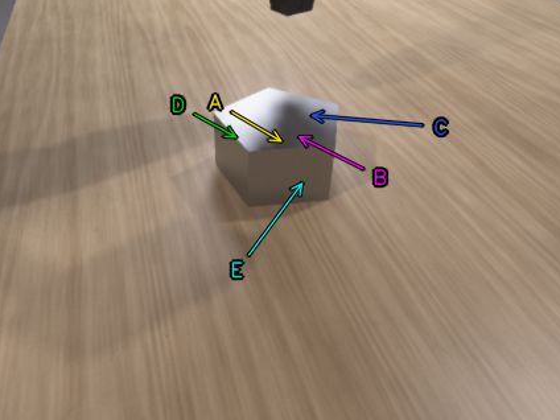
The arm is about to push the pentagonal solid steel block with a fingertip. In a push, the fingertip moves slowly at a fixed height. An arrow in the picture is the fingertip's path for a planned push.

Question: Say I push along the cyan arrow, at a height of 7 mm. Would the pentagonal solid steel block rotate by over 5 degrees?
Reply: Yes
